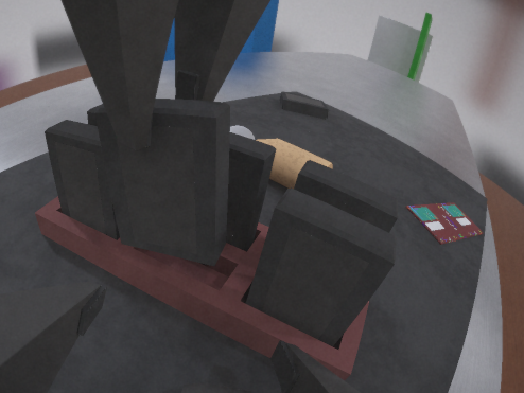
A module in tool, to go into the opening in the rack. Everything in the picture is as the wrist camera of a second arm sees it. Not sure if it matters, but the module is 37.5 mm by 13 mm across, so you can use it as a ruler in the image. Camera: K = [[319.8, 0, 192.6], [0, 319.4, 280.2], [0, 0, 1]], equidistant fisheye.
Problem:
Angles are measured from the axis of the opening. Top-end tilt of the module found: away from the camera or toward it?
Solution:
The top end is tilted 3° away from the camera.

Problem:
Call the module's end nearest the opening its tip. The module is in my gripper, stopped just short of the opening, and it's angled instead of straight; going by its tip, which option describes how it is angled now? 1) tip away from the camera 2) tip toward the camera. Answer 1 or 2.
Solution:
2

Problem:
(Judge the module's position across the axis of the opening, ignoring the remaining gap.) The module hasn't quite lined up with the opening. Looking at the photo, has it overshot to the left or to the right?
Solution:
It has overshot to the left.

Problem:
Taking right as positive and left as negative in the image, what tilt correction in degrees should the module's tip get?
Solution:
-5°

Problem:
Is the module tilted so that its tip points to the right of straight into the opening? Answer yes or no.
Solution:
yes

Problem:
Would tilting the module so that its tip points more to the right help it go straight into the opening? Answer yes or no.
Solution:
no

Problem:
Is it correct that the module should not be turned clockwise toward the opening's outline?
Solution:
No

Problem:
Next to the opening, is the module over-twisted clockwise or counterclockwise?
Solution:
counterclockwise

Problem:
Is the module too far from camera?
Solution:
No

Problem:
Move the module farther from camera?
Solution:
Yes

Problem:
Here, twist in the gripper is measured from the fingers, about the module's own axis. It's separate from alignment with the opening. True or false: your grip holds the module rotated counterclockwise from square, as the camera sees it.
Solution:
True

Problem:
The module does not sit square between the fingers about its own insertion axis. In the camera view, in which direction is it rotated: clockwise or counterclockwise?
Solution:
Counterclockwise
